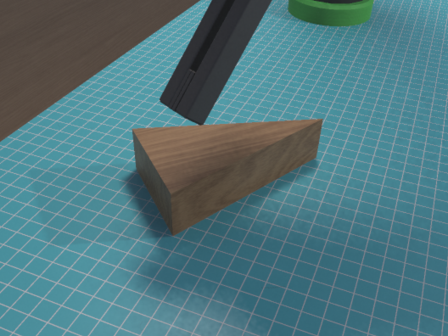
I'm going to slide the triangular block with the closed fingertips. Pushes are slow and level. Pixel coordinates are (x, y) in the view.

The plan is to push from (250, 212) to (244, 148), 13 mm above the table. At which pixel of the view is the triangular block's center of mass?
(212, 164)

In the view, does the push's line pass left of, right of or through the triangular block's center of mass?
Right of it

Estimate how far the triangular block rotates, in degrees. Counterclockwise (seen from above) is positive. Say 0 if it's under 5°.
33
